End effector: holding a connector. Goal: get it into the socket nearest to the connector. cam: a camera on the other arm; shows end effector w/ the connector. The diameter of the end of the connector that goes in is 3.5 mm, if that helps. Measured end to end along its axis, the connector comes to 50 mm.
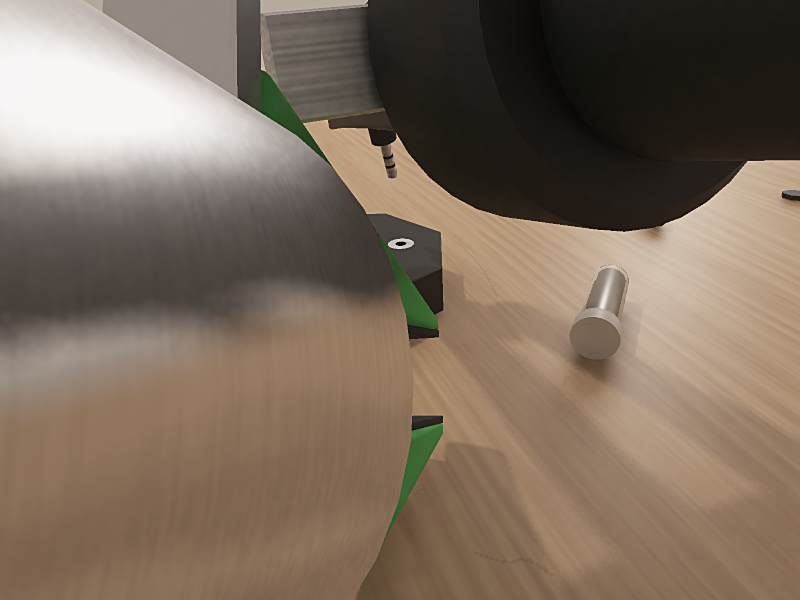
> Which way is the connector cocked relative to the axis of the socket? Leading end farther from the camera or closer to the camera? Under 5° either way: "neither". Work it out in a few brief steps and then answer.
If it were straight, the connector would be seen about 73° from end-on
It's seen about 61° from end-on
Its tail end leans 73 - 61 = 12° closer to the camera, so its leading end points farther from the camera
So: farther
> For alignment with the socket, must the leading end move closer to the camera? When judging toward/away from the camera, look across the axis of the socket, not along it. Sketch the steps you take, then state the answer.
Leading end at (393, 176), socket at (400, 243)
Gap along the axis ≈ 23.4 mm
Pushed straight in, it lands at (396, 240)
Its miss has a component of 3.7 px farther from the camera
Scale that way ≈ 1.09 px/mm
Offset = 3.7 / 1.09 = 3.4 mm
So: yes
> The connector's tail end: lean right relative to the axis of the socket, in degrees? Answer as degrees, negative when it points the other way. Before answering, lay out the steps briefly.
Leading end at (393, 176)
10 mm back along its center line: (386, 150)
If it were straight, that would be at (391, 147)
The difference has a component of 4.7 px left
At about 3.0 px/mm, that's 4.7 / 3.0 = 1.6 mm
Its tail end leans asin(1.6 / 10) = 9° that way, so its leading end points right
So: -9
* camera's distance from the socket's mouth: 23.0 cm
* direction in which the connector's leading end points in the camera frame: [0.20, 0.75, 0.63]
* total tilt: 15°
